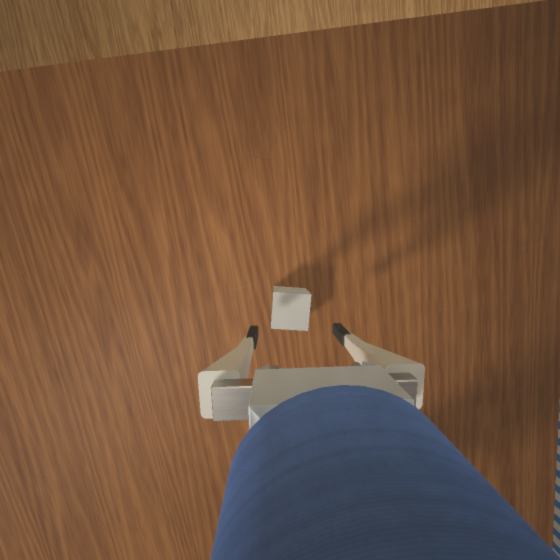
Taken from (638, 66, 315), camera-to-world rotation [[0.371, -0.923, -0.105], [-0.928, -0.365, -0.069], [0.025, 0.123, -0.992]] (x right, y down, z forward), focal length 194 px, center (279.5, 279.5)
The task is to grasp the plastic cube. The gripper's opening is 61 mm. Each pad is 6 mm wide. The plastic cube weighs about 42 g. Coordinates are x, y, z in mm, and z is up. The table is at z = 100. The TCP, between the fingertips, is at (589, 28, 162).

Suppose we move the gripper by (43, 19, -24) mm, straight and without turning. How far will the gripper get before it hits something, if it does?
All the way

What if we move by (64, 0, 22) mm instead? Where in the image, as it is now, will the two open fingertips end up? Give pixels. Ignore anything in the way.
(290, 257) and (379, 255)

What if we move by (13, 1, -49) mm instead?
(265, 301) and (322, 300)

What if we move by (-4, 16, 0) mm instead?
(238, 327) and (312, 325)

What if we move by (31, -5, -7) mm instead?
(277, 295) and (349, 293)
